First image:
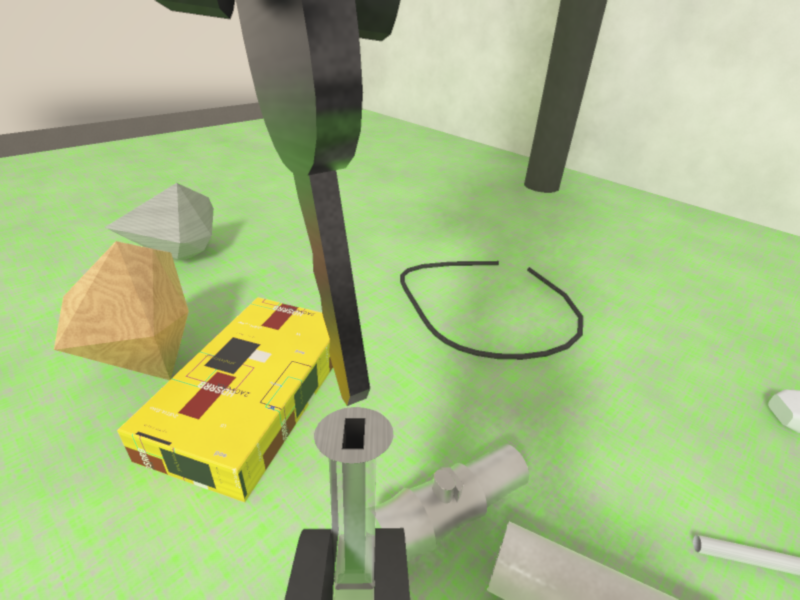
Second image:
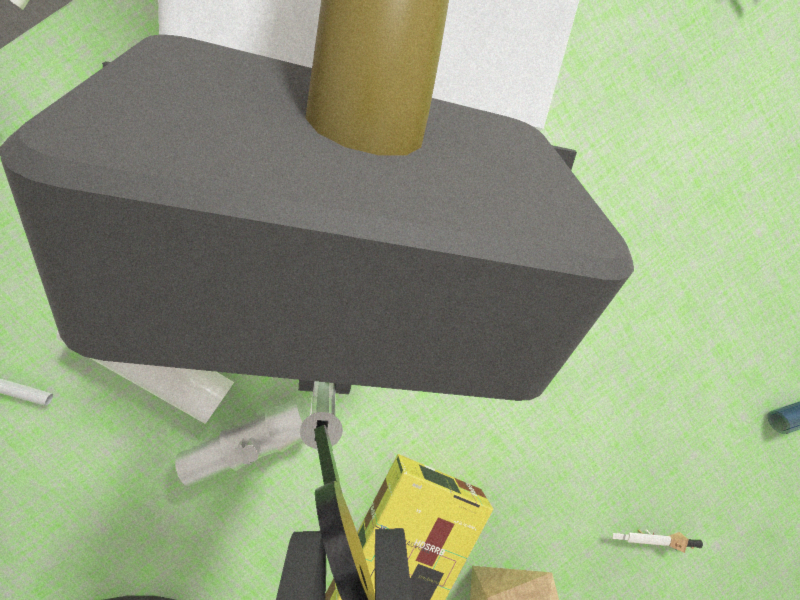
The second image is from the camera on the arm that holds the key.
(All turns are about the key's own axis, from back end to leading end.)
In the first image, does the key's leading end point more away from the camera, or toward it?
away
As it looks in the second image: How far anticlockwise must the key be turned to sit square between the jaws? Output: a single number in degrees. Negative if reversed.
-17
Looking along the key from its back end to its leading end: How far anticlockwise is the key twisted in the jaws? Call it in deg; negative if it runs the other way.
17
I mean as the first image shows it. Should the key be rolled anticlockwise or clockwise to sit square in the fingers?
clockwise
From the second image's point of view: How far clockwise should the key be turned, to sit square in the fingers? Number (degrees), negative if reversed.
17
